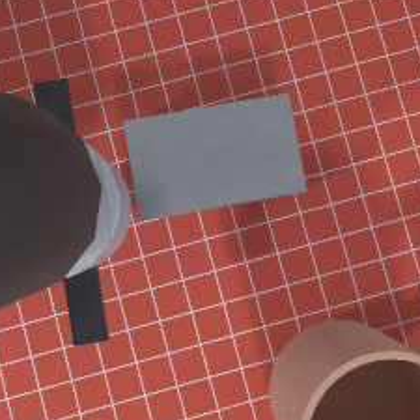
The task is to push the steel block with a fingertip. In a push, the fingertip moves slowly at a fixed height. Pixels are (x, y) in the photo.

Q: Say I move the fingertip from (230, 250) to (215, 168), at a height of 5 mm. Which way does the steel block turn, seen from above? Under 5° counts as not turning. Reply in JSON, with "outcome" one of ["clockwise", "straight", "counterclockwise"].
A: {"outcome": "straight"}
